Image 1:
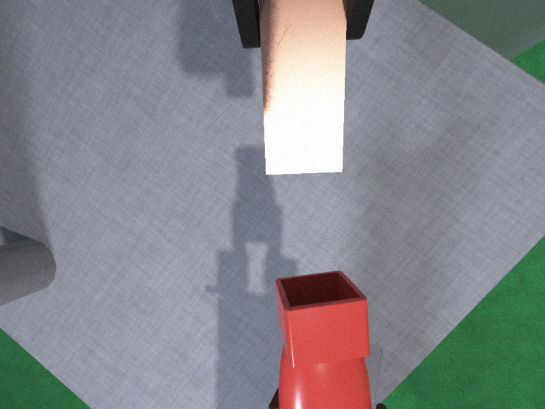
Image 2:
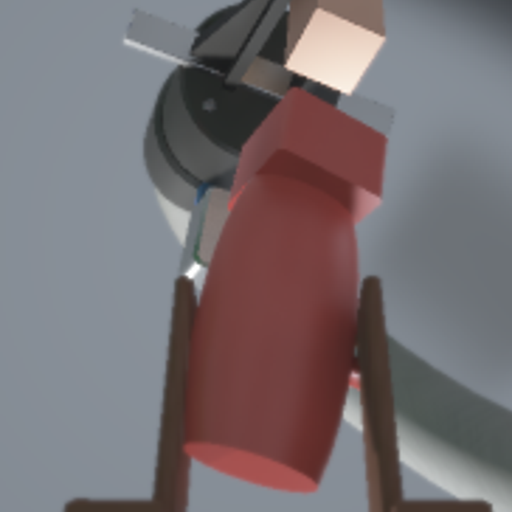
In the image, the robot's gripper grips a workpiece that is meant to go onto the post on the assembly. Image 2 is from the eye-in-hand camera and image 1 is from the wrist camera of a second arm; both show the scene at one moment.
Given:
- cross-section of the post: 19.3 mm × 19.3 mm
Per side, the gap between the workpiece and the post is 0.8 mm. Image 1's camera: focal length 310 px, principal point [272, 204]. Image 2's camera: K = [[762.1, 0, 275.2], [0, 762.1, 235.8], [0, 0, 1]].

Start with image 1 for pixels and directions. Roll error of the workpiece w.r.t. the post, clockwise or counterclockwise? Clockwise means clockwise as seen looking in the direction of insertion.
clockwise

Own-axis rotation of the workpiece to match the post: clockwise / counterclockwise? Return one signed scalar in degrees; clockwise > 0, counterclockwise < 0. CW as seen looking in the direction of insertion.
-6

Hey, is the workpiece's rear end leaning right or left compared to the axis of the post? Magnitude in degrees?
right, 4 degrees

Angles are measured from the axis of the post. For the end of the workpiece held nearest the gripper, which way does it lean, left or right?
right

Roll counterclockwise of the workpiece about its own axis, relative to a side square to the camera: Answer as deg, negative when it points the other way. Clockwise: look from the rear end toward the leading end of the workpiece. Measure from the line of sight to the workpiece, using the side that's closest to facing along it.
-13

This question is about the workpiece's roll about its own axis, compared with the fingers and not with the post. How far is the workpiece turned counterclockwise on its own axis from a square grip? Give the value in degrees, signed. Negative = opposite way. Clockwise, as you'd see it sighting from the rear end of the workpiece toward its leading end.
-29

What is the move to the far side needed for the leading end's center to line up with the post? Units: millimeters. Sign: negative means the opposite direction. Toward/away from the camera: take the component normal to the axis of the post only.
-0.8

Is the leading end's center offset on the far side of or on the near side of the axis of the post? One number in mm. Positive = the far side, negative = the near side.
0.8

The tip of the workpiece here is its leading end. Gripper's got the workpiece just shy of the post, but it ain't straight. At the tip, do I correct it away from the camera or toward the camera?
Toward

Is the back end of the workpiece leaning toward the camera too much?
Yes

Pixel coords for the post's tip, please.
[300, 166]

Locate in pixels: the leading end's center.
[316, 287]

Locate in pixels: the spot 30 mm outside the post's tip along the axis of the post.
[301, 261]

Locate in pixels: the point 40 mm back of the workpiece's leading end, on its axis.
[324, 398]

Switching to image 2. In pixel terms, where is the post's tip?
[334, 53]

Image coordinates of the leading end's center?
[313, 143]

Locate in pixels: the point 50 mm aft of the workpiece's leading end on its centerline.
[276, 339]

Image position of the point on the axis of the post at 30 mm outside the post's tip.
[333, 125]

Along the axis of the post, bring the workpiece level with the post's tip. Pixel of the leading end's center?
[317, 45]

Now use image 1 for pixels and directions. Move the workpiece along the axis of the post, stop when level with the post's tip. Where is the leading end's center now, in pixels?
[317, 165]
